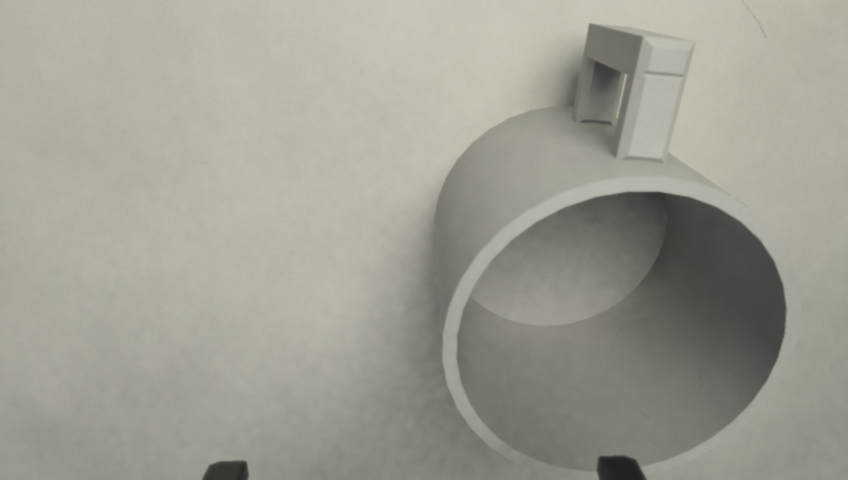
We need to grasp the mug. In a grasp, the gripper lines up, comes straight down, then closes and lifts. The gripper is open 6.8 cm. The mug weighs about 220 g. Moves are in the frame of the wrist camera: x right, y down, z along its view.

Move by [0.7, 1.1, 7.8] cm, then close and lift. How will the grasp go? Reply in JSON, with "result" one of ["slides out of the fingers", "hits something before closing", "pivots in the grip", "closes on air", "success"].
{"result": "hits something before closing"}

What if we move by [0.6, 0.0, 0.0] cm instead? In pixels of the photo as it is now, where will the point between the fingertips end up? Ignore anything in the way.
[452, 466]

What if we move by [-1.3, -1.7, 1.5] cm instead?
[364, 364]
